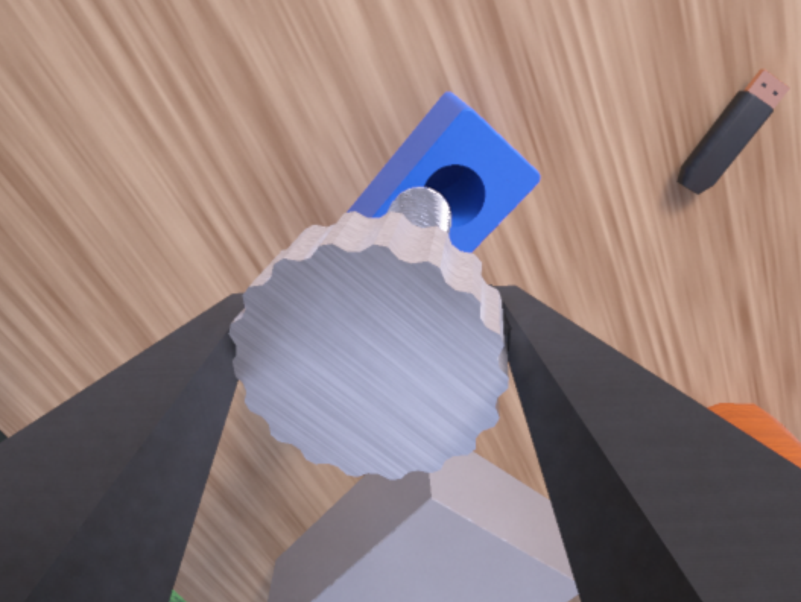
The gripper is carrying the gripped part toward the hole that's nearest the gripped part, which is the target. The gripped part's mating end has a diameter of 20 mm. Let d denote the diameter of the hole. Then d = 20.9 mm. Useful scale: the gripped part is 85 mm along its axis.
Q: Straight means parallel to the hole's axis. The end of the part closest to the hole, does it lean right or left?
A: It leans right.
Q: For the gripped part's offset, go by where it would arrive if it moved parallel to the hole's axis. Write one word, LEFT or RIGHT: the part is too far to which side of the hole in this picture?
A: LEFT
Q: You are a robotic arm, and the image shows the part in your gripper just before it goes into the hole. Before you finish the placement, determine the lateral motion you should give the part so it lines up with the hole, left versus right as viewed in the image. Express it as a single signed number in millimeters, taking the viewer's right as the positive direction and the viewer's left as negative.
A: +12 mm
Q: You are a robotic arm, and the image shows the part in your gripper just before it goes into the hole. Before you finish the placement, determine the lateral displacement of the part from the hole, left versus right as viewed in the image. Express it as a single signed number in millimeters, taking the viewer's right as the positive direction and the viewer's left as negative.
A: -12 mm
